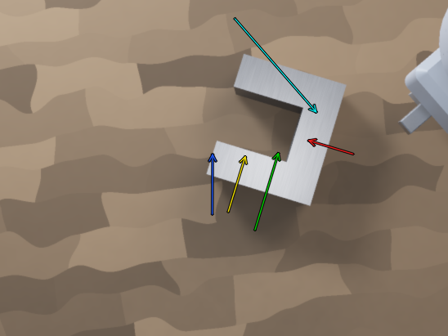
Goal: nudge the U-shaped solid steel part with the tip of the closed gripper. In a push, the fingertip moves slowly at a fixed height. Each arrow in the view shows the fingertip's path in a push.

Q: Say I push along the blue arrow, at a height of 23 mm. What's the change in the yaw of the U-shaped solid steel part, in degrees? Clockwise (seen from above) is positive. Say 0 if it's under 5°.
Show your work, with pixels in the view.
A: The push goes from (212, 214) to (212, 154).
In the view, it goes mostly up.
The center of mass is at (283, 133).
The push's line passes left of the center of mass.
Pushing up, left of the center of mass, turns it clockwise.
Answer: 17
